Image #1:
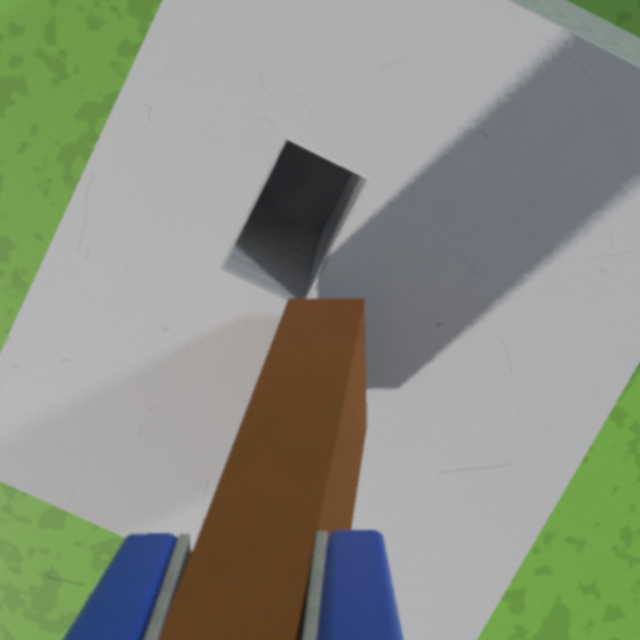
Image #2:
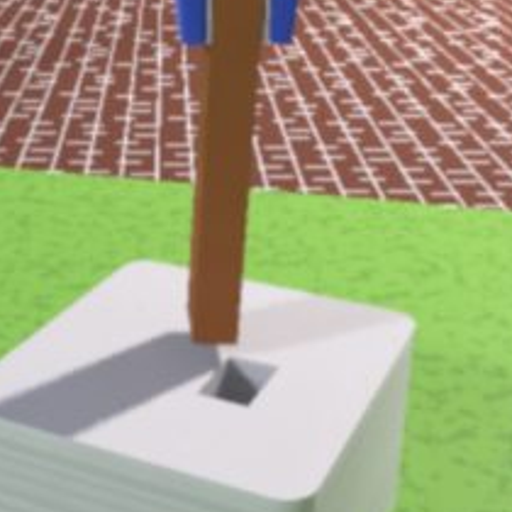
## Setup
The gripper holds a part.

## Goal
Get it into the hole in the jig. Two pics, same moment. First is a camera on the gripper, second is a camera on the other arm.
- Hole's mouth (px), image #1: [294, 223]
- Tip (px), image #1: [328, 363]
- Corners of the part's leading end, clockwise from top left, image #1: [288, 298], [364, 298], [367, 426], [292, 426]
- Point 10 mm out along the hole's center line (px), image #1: [287, 245]
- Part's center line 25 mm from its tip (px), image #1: [310, 434]
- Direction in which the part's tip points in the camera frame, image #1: [0.02, -0.23, 0.97]
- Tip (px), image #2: [211, 326]
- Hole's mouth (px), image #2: [237, 379]
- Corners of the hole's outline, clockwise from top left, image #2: [228, 355], [278, 367], [247, 405], [195, 392]
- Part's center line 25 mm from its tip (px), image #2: [217, 227]
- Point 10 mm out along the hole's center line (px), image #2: [240, 338]
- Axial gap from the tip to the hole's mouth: 4 mm
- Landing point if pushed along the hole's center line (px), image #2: [210, 342]
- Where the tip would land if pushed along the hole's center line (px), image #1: [330, 351]

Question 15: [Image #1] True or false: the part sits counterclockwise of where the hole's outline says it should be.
True.

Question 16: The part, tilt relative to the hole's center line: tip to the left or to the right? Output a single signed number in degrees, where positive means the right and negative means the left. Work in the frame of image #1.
1

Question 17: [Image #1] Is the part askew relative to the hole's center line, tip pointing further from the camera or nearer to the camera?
Further

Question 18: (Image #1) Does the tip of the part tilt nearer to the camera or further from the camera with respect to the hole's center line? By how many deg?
2° further

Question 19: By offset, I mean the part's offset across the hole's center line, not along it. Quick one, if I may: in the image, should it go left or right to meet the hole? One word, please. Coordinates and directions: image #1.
left

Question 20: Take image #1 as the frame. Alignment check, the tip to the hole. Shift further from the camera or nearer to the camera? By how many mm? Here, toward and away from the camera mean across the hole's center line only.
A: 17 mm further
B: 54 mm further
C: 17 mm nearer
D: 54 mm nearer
C

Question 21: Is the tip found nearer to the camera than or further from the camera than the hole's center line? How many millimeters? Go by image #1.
17 mm further

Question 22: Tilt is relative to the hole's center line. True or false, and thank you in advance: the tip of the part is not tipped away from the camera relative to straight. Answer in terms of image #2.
False

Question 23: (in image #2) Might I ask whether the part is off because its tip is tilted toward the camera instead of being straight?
No

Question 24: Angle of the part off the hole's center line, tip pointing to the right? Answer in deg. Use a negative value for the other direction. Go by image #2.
-1
